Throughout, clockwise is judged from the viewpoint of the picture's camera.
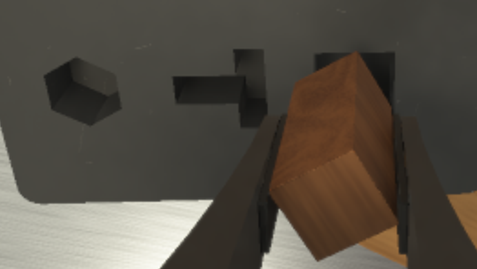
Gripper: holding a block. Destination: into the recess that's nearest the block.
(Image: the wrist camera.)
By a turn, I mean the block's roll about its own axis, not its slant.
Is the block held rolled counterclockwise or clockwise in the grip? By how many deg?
29° counterclockwise
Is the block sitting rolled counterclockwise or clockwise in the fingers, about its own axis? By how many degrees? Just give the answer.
29° counterclockwise
